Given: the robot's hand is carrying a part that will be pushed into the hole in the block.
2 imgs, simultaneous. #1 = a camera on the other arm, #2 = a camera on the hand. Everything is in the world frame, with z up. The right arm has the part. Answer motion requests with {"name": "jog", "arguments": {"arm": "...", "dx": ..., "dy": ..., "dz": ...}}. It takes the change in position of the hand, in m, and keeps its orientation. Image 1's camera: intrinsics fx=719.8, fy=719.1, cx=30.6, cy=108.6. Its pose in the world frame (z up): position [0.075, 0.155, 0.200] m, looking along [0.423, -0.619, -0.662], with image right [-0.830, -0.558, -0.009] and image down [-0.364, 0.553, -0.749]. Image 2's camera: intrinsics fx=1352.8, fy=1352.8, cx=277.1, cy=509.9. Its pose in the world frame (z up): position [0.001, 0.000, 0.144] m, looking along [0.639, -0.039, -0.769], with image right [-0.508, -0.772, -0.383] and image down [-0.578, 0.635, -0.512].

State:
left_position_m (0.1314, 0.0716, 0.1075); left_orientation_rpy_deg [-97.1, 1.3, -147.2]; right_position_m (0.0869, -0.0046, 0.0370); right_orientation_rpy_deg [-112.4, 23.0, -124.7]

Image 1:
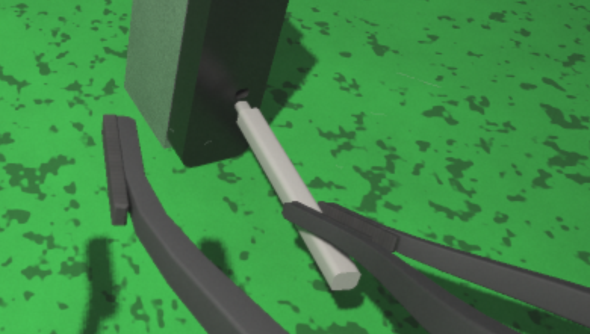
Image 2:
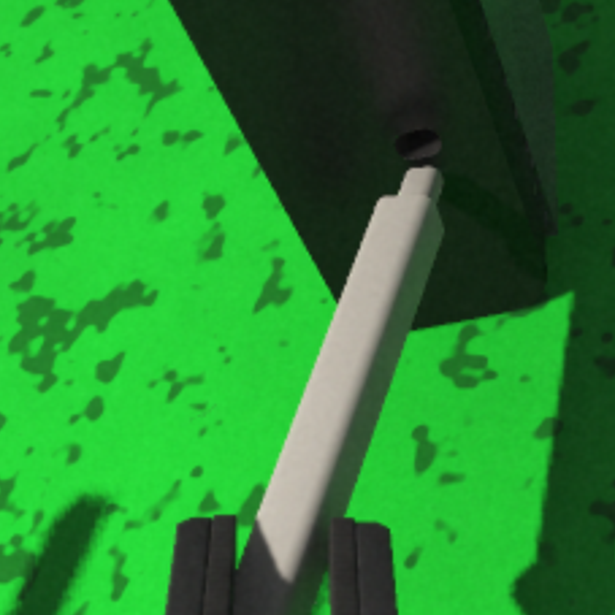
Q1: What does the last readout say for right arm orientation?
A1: [-112.4, 23.0, -124.7]
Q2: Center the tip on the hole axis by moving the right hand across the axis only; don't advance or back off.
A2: {"name": "jog", "arguments": {"arm": "right", "dx": -0.0002, "dy": -0.0003, "dz": 0.0041}}
